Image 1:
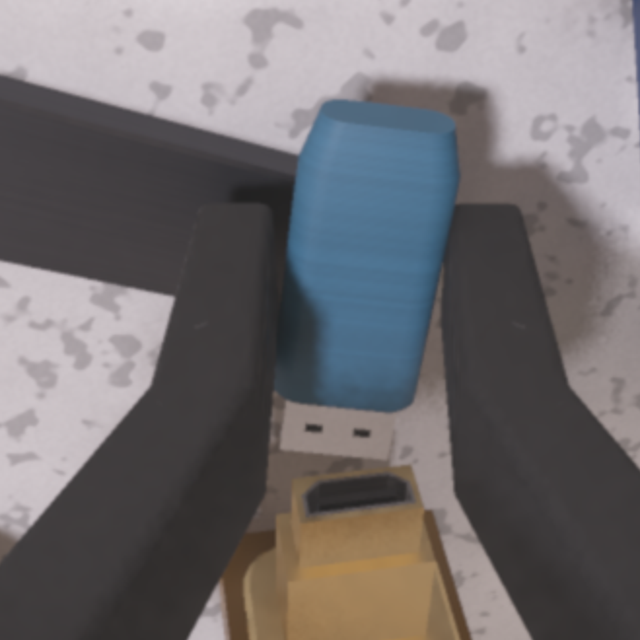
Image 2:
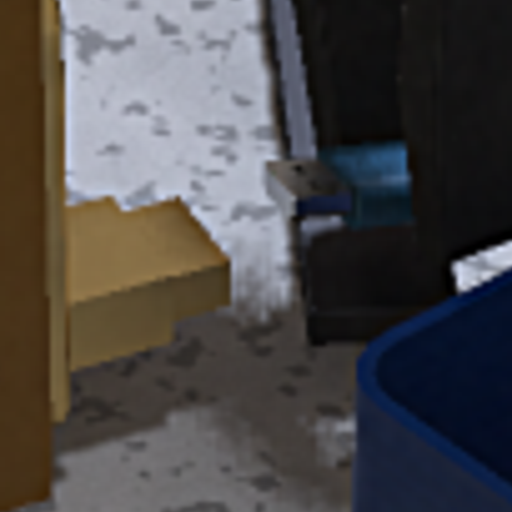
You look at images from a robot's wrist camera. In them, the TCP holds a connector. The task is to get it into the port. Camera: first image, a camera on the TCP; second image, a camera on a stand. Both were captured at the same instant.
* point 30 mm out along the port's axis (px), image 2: (387, 200)
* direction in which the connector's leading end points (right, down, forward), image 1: [-0.14, 0.85, 0.50]
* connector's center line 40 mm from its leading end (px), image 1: (378, 174)
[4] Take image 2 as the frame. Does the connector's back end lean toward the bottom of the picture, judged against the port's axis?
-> yes
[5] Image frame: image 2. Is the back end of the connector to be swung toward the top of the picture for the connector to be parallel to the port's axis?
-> yes
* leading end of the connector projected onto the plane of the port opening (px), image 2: (192, 217)
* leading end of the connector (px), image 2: (278, 194)
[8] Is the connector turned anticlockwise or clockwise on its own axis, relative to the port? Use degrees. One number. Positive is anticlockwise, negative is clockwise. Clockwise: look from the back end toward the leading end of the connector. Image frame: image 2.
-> -11
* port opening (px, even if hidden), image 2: (204, 250)
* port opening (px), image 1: (357, 493)
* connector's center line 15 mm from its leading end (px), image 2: (372, 184)
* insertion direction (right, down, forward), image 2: [-0.89, 0.28, -0.36]
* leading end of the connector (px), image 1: (333, 444)
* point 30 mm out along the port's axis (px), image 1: (367, 335)
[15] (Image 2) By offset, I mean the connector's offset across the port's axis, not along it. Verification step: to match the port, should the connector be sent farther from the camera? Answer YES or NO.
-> NO
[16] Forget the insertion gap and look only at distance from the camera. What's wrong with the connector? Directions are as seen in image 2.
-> Too far from the camera.
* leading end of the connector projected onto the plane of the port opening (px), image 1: (330, 513)
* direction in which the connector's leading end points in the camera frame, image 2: [-0.93, 0.13, -0.34]
